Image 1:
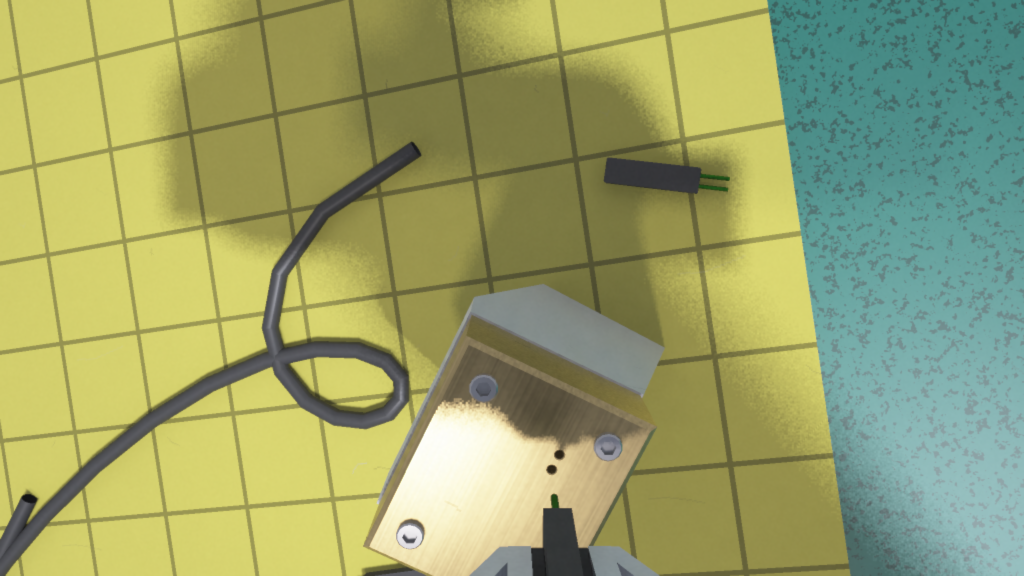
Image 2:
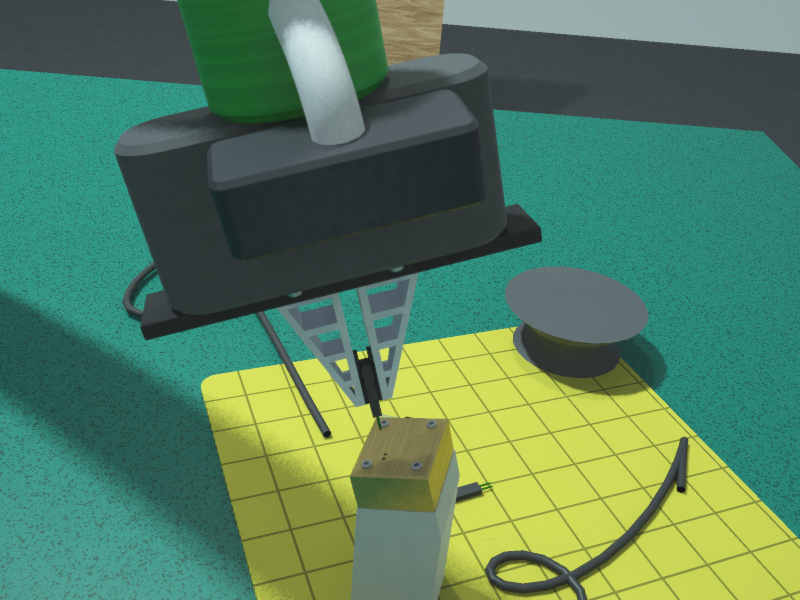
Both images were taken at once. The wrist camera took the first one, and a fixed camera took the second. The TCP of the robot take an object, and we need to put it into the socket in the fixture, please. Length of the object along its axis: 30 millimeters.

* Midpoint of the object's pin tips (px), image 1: (554, 506)
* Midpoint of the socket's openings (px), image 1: (555, 462)
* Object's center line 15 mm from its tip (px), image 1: (560, 562)
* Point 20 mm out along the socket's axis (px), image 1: (564, 522)
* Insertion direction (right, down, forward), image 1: [0.00, -0.16, 0.99]
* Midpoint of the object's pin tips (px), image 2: (380, 427)
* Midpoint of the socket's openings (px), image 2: (384, 456)
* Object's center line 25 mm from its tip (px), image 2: (367, 373)
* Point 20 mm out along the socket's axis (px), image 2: (374, 414)
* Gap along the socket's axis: 13 mm
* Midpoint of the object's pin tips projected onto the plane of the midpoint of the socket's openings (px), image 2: (386, 454)
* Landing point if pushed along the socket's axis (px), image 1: (549, 468)
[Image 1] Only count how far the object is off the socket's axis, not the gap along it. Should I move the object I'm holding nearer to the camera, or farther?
I should move it nearer.
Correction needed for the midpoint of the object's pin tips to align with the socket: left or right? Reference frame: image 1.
Right
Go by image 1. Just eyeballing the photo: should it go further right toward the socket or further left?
It should go further right.
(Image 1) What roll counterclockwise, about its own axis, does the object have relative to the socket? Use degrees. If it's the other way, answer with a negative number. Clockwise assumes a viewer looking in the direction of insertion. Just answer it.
26.1
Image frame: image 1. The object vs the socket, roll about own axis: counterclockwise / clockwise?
Counterclockwise
